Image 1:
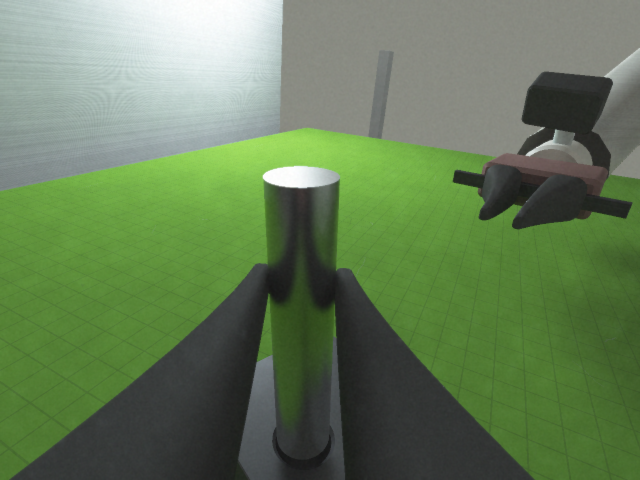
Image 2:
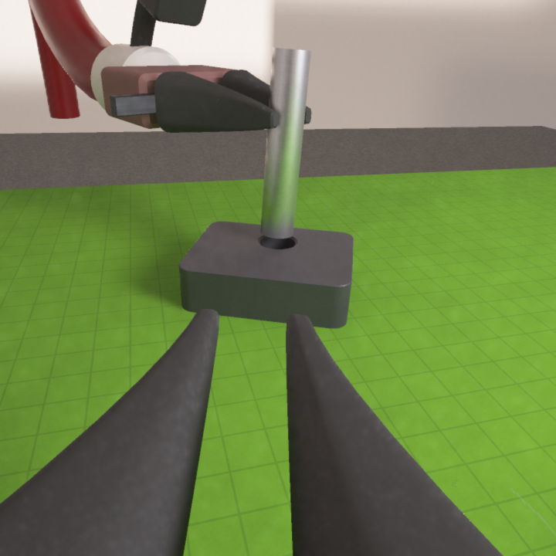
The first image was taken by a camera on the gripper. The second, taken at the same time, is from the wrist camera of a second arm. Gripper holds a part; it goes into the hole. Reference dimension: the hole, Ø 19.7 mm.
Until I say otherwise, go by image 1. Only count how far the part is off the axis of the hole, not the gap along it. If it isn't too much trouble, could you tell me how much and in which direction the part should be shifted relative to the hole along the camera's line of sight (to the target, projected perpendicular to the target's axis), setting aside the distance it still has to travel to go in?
1.5 mm away from the camera
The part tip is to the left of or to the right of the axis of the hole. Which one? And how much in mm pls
Left, 0.4 mm
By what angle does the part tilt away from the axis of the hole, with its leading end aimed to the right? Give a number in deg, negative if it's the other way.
+3
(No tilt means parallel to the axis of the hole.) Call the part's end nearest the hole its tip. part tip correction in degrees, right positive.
-3
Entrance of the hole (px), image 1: (303, 438)
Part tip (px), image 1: (303, 433)
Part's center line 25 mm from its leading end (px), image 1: (302, 380)
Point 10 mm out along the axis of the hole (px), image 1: (305, 418)
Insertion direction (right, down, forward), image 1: [-0.08, 0.90, 0.43]
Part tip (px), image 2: (276, 232)
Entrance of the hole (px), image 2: (277, 241)
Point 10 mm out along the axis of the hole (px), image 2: (278, 223)
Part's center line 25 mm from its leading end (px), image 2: (280, 187)
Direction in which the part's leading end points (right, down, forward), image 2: [-0.08, 0.90, 0.43]
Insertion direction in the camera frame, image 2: [-0.04, 0.88, 0.47]
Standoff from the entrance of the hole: 4.4 mm
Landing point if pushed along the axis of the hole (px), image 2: (276, 240)
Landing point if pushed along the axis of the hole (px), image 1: (302, 442)
